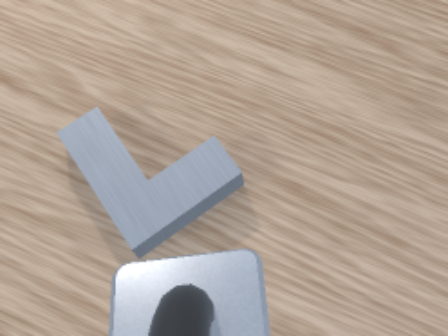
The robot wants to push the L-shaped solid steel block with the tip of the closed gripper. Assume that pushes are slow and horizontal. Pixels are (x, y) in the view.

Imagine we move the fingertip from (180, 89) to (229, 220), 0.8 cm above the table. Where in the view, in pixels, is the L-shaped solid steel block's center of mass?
(145, 181)

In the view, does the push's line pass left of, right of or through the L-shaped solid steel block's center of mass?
Right of it

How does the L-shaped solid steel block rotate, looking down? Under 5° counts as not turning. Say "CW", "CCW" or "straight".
CW
